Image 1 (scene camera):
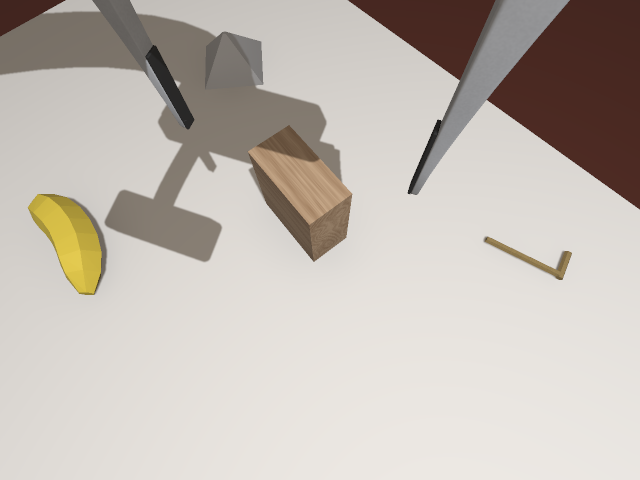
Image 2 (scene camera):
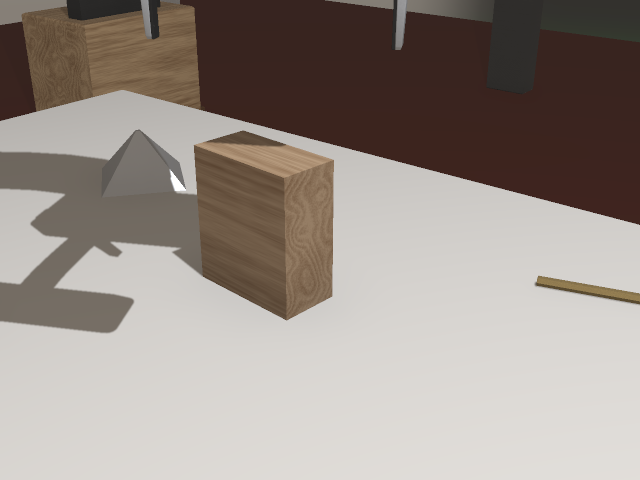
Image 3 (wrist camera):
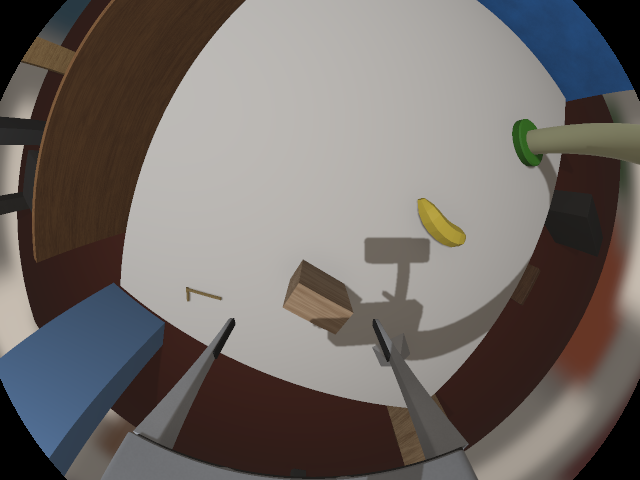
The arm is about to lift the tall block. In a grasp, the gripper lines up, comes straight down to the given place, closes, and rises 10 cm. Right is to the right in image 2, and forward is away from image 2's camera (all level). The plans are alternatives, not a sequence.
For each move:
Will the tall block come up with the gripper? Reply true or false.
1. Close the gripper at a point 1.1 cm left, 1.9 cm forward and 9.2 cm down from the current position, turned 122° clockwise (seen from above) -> true
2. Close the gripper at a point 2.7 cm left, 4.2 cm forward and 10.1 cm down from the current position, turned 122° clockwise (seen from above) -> true
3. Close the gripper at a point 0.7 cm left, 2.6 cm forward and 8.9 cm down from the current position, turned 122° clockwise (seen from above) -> true
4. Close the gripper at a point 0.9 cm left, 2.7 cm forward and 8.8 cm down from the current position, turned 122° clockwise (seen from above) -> true
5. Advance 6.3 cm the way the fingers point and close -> false
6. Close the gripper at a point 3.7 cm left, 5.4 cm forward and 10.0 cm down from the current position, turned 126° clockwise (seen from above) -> false
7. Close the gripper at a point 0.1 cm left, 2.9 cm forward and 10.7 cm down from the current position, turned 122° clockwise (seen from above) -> true
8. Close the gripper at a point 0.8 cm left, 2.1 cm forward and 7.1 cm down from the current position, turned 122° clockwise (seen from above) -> true
